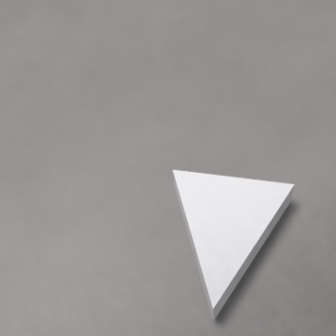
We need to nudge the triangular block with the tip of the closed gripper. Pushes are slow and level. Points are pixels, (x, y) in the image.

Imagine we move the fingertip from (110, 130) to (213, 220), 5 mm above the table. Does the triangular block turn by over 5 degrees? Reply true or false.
false
